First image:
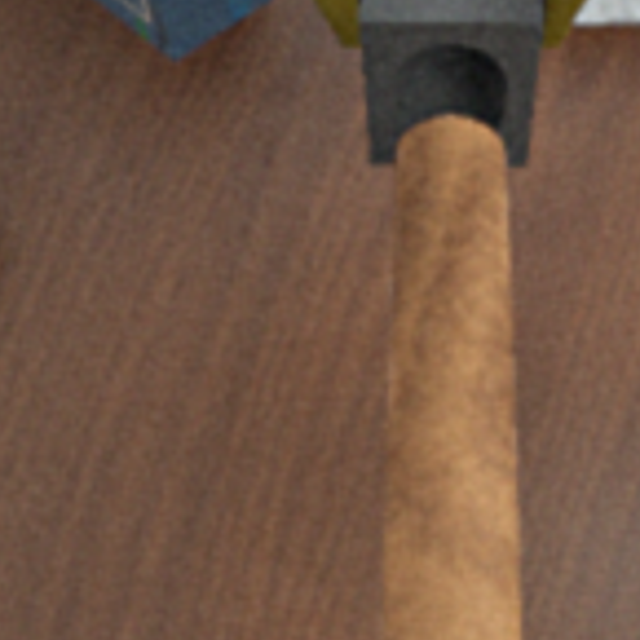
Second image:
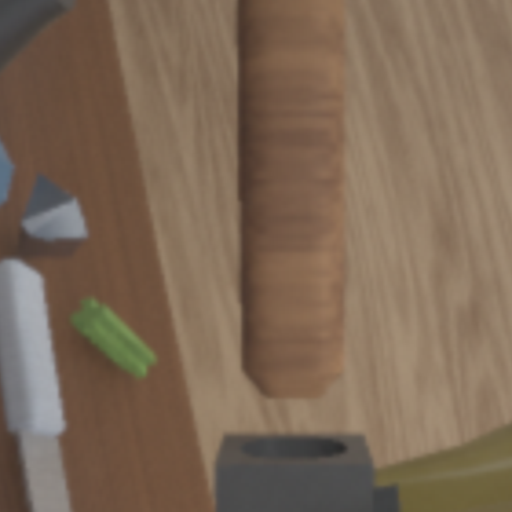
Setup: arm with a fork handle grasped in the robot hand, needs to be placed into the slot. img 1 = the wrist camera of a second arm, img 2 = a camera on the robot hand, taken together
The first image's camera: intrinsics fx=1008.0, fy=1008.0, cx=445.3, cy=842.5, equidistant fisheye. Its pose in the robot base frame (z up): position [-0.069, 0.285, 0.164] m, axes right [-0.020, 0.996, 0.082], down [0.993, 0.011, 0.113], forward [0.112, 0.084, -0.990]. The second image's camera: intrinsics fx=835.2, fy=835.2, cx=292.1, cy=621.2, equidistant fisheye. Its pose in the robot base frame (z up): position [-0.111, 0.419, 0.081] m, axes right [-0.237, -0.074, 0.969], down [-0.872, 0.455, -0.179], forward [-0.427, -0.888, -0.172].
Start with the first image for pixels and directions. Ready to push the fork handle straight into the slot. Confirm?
Yes. It's lined up and straight, so slide it straight in.
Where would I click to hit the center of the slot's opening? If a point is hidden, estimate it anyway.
[450, 98]
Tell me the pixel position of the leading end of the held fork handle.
[450, 145]
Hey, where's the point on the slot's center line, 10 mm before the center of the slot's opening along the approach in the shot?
[450, 154]
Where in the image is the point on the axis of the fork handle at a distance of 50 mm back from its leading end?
[451, 545]
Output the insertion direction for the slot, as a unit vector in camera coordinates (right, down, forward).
[0.00, -0.99, 0.12]
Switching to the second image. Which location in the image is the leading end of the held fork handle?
[293, 394]
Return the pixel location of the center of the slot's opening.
[293, 447]
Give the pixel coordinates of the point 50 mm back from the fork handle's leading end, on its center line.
[291, 70]
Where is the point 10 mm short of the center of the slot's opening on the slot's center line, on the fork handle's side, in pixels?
[293, 385]
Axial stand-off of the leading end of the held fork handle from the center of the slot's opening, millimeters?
8.5 mm
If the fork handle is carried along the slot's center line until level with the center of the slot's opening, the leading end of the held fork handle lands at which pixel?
[293, 447]
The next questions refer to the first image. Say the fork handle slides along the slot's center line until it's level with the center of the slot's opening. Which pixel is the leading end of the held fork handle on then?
[450, 98]
